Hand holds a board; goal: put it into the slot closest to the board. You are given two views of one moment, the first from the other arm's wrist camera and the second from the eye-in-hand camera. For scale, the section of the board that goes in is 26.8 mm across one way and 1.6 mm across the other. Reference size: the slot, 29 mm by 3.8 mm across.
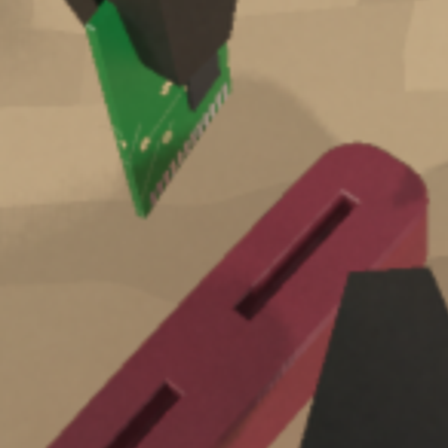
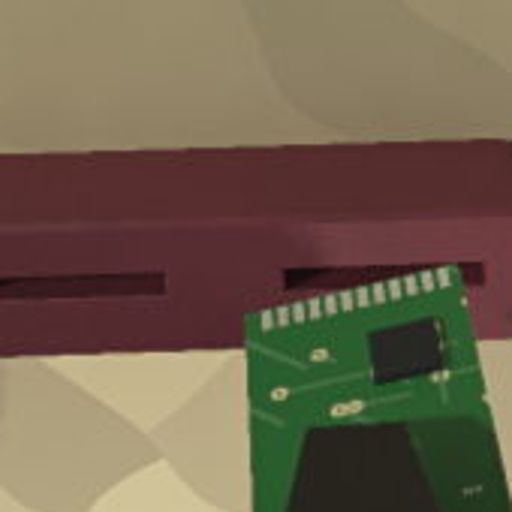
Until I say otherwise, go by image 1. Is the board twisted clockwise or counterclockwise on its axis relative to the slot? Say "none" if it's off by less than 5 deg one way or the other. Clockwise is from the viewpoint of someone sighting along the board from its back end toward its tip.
Counterclockwise
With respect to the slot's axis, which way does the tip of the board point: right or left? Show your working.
Tip at [185, 151]
10 mm back along its center line: [179, 115]
If it were straight, that would be at [173, 114]
The difference has a component of 5.0 px right
At about 6.73 px/mm, that's 5.0 / 6.73 = 0.7 mm
Its back end leans asin(0.7 / 10) = 4° that way, so its tip points left
Answer: Left
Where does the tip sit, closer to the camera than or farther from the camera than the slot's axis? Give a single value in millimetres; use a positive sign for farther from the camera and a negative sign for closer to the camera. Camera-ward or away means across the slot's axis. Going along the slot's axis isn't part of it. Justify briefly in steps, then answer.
Image 1: tip at [185, 151], slot at [297, 253]
Image 2: tip at [351, 293], slot at [386, 277]
Let g be the gap along the axis, d the offset away from image 1's camera, and s the offset to the right in image 1
s ≈ -13.3 mm
In image 1 it looks 19.3 mm out along the axis: 0.48 g + 0.87 d + 0.06 s = 19.3
In image 2 it looks 1.5 mm out along the axis: 0.55 g - 0.63 d + 0.54 s = 1.5
Solving: g = 25.9 mm, d = 8.8 mm
Answer: +8.8
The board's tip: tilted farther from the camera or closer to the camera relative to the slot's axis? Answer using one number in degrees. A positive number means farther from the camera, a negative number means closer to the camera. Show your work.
Tip at [185, 151]
10 mm back along its center line: [179, 115]
If it were straight, that would be at [173, 114]
The difference has a component of 1.8 px closer to the camera
At about 5.31 px/mm, that's 1.8 / 5.31 = 0.3 mm
Its back end leans asin(0.3 / 10) = 2° that way, so its tip points farther from the camera
Answer: +2
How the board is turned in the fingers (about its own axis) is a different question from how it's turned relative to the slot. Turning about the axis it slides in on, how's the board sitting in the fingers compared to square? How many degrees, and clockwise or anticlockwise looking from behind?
11 degrees anticlockwise
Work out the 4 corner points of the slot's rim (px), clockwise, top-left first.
[342, 191], [358, 202], [250, 320], [233, 307]
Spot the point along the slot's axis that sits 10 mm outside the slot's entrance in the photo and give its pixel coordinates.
[291, 225]
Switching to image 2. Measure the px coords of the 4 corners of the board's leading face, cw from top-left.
[244, 314], [457, 262], [459, 272], [248, 323]
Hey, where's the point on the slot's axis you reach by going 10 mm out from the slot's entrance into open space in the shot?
[390, 317]
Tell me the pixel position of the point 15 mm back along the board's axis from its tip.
[362, 374]
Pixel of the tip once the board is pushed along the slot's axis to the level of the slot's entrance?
[344, 187]
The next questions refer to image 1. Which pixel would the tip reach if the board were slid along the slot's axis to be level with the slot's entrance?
[212, 231]
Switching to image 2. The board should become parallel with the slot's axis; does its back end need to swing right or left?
Left
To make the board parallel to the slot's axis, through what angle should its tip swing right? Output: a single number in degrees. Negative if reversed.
+2
